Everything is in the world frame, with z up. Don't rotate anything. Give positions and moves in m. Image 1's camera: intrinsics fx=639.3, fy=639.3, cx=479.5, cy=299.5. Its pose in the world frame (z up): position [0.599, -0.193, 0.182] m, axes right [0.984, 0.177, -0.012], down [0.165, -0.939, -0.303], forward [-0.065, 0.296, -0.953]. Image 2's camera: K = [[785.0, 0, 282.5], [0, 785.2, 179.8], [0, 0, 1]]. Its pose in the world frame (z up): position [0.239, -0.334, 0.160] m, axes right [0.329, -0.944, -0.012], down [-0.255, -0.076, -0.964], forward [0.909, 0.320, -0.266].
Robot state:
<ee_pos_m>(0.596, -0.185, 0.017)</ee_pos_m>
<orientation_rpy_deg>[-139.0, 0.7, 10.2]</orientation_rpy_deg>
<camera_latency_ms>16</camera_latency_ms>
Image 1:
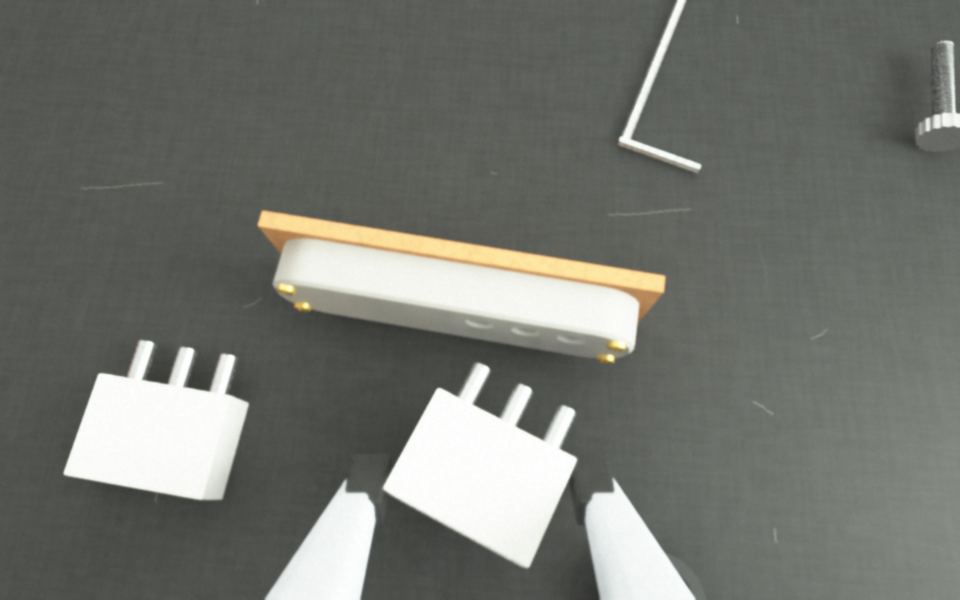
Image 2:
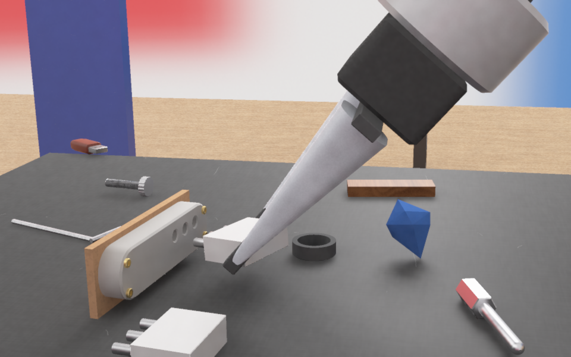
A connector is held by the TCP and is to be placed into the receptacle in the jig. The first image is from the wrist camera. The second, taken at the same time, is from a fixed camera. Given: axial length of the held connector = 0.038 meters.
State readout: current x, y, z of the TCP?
(0.596, -0.185, 0.017)
